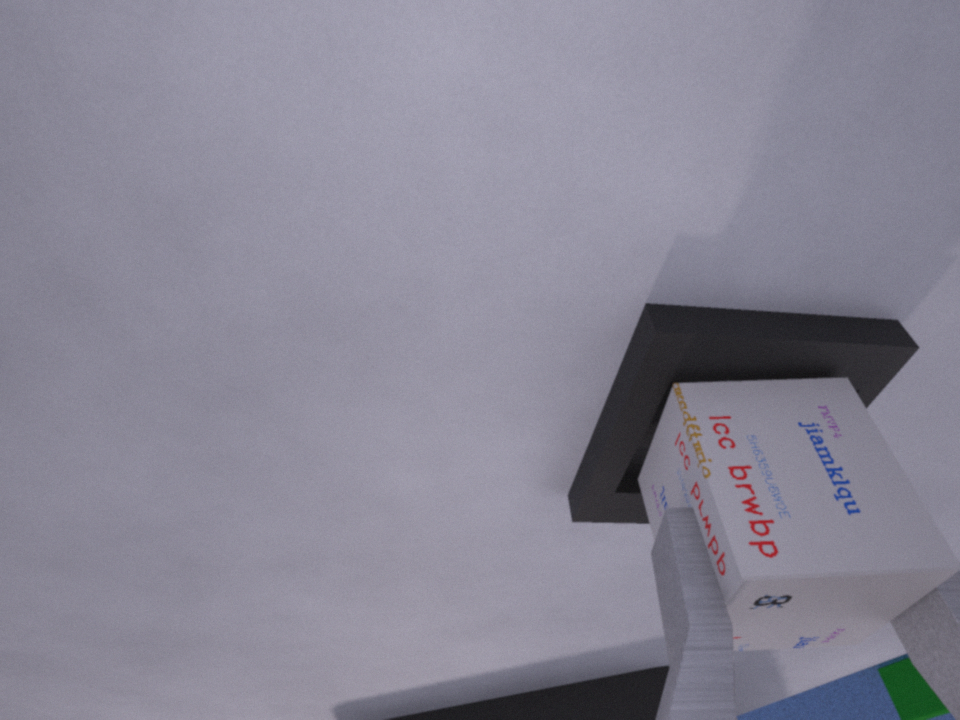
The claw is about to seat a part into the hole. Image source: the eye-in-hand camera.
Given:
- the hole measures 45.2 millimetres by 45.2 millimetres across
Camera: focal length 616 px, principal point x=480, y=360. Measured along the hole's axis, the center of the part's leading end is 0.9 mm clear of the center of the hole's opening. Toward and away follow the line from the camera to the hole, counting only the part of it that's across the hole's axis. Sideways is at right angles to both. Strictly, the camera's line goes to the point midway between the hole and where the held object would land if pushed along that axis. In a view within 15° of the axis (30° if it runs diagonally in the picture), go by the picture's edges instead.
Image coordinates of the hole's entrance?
x=726, y=445

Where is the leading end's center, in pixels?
x=732, y=431

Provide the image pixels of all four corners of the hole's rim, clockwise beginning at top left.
x=671, y=380, x=859, y=390, x=770, y=497, x=614, y=492

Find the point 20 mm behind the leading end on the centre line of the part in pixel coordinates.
x=762, y=505

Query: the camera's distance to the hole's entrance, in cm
16.7 cm

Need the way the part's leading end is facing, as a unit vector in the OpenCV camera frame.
[-0.05, -0.73, 0.68]

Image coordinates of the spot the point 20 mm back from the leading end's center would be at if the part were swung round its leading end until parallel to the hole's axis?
x=763, y=504

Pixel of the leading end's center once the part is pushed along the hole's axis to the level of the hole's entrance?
x=731, y=428

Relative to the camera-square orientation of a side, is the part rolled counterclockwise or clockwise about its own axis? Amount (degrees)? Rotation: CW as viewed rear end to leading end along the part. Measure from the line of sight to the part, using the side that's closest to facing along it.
29° clockwise

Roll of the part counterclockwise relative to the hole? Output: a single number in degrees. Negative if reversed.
+6

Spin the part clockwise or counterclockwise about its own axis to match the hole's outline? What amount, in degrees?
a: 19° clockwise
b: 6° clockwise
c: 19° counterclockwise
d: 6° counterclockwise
b

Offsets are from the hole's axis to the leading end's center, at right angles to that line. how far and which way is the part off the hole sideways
2.6 mm right

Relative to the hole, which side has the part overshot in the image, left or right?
Right

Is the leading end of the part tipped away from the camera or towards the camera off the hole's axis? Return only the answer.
Towards

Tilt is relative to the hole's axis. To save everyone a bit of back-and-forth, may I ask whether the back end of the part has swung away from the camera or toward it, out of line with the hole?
Away

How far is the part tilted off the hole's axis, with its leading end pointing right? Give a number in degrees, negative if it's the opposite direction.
0

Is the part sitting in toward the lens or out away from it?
in

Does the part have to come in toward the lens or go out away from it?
out
